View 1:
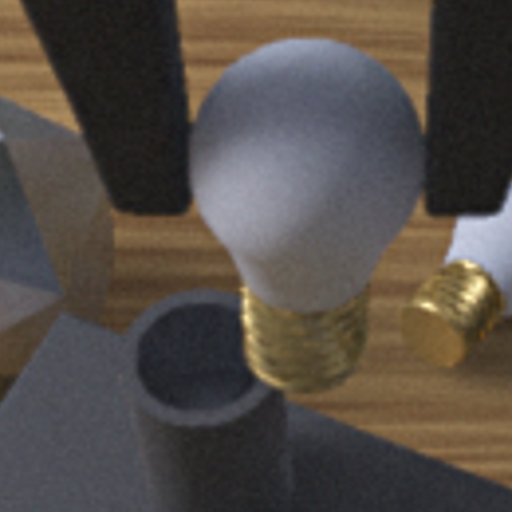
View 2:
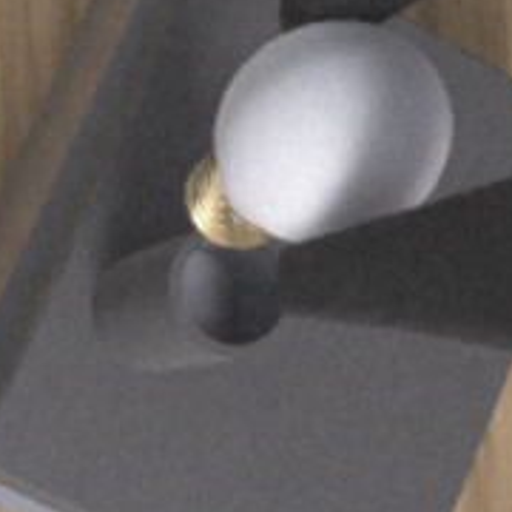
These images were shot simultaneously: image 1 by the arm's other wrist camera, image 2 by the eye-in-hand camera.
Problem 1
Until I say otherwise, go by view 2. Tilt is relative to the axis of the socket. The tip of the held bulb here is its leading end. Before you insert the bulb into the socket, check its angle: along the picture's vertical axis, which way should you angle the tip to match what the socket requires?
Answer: Up

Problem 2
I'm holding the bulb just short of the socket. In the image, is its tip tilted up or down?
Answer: Down

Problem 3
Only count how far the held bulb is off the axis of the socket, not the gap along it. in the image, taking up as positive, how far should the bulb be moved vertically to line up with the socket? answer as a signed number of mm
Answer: -9.8 mm

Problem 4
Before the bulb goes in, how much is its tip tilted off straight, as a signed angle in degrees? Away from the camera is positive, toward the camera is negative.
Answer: +6°

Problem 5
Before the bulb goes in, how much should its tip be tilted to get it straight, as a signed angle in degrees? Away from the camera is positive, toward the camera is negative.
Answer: -6°
